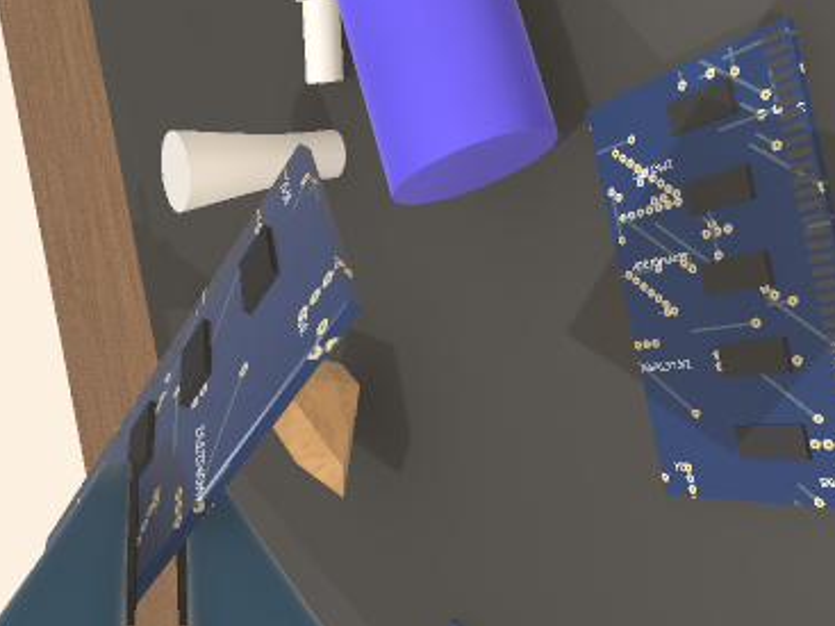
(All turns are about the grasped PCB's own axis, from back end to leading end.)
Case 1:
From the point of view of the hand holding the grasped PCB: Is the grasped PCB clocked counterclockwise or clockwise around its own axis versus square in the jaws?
clockwise

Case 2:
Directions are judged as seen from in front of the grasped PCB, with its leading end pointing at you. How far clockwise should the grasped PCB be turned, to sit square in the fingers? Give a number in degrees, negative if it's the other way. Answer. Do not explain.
+28

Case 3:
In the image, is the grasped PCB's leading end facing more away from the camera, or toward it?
away
